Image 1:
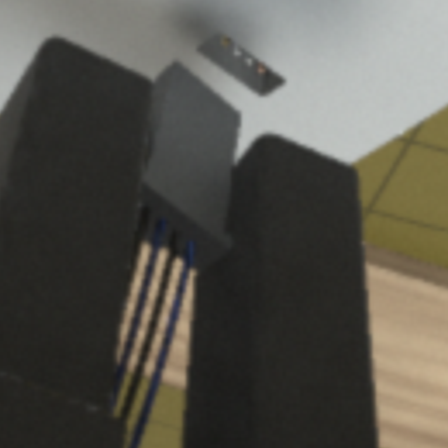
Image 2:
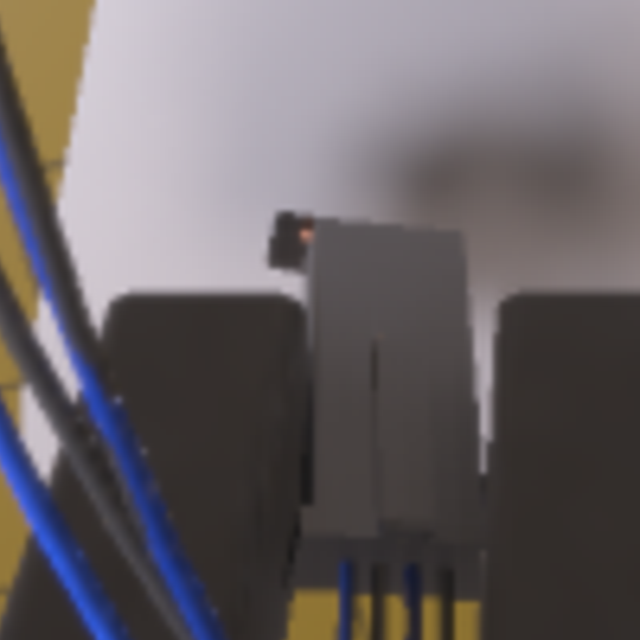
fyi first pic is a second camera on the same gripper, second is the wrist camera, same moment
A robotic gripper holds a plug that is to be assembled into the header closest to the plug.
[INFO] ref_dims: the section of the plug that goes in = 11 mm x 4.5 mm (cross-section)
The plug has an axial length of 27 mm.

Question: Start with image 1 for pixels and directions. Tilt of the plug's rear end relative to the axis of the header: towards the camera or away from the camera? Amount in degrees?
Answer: towards, 16°
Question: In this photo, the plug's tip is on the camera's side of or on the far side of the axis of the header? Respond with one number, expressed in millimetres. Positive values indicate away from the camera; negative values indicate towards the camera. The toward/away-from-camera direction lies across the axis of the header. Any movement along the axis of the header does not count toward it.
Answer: +2.0
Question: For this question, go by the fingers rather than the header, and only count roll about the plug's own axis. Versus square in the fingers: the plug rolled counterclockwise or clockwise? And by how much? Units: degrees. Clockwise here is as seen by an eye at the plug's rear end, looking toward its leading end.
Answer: clockwise, 14°
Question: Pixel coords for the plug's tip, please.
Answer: (197, 97)
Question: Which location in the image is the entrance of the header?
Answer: (241, 65)
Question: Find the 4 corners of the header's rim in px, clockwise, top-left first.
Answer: (194, 49), (219, 31), (288, 81), (262, 98)
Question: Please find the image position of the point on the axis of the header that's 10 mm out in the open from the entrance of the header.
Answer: (228, 124)
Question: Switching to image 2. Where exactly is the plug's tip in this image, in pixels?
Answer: (384, 244)
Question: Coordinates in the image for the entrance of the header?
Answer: (343, 251)
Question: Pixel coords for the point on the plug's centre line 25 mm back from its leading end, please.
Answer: (395, 545)
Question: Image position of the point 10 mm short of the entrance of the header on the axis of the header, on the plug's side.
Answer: (333, 324)
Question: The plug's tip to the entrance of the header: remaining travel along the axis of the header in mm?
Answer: 5.0 mm
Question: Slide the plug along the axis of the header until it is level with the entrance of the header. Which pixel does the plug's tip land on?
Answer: (388, 210)
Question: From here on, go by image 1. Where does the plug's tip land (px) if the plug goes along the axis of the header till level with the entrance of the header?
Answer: (205, 68)
